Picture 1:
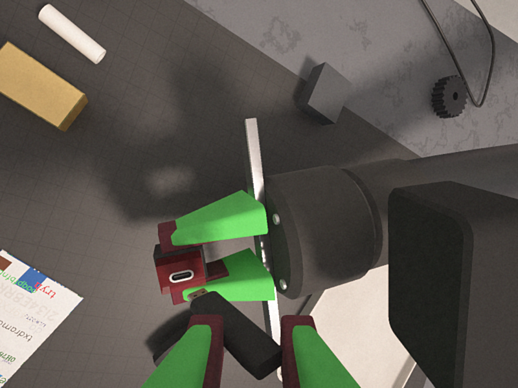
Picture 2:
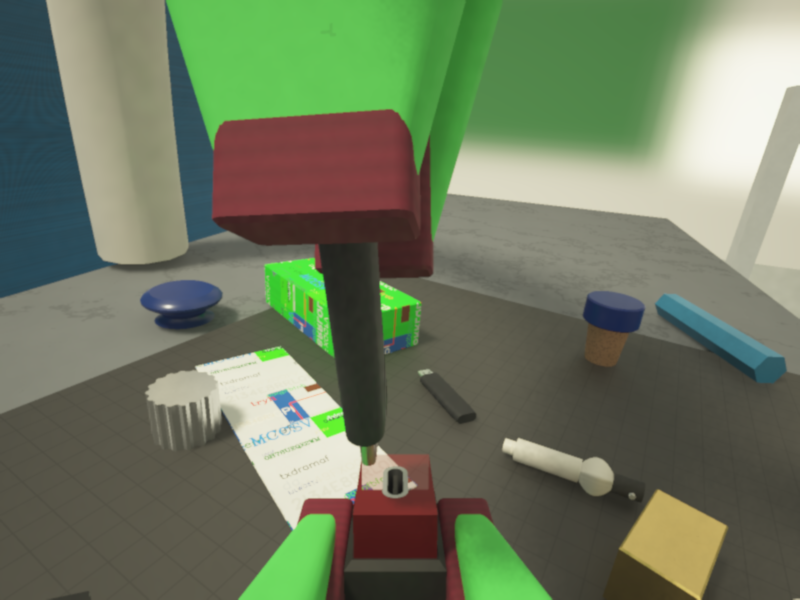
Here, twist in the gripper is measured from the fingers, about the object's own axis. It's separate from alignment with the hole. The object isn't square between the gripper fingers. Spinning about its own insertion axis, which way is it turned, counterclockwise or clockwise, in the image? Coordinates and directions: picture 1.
counterclockwise
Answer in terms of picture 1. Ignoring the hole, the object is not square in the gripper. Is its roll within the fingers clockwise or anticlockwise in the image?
Anticlockwise
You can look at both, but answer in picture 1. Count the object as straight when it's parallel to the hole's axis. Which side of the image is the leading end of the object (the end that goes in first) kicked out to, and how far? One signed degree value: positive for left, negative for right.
23°
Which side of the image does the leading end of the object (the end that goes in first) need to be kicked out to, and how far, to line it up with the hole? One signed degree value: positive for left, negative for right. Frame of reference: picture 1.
-23°
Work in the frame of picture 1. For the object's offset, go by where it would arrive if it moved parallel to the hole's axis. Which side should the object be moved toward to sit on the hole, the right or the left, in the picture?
left
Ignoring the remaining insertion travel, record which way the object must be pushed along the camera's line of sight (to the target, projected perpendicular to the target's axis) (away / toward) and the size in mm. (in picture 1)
Toward, 3.5 mm
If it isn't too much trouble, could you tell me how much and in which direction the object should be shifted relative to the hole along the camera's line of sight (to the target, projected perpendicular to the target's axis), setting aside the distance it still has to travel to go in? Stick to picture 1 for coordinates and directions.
3.5 mm toward the camera
